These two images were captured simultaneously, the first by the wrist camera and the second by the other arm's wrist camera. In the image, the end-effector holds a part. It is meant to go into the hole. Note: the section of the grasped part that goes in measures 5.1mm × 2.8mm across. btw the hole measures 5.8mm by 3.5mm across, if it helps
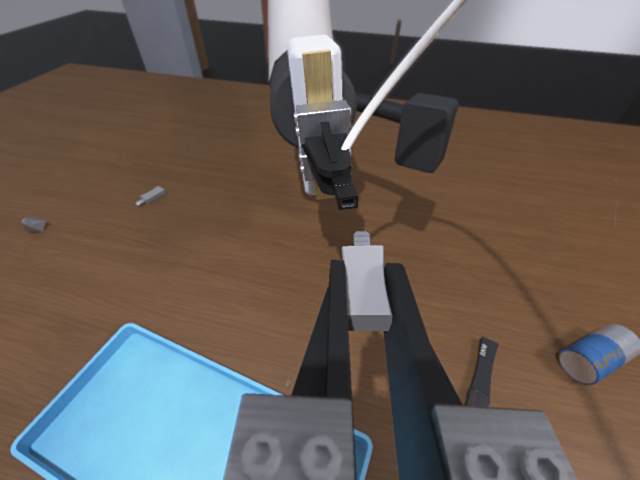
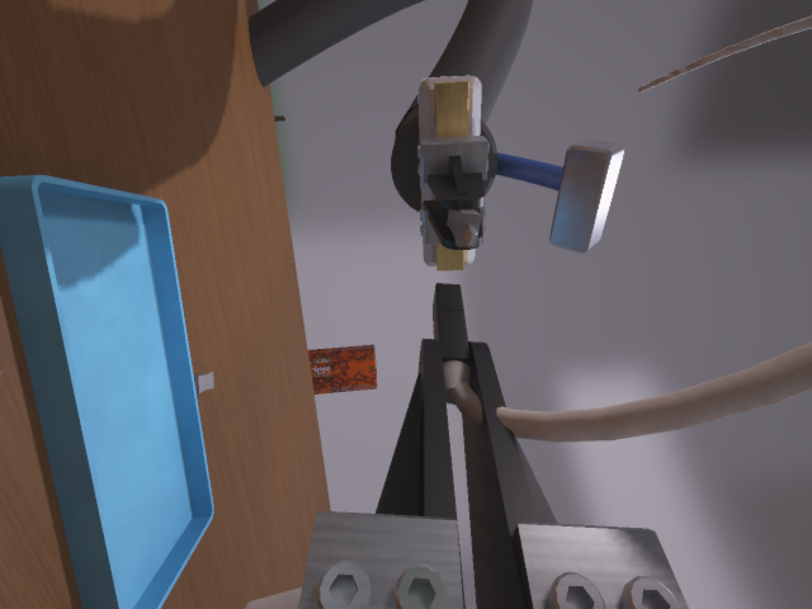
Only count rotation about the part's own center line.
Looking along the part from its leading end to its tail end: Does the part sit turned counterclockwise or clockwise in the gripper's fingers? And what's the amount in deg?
8 degrees clockwise

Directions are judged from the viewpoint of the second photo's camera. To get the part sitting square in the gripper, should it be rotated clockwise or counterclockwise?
Counterclockwise
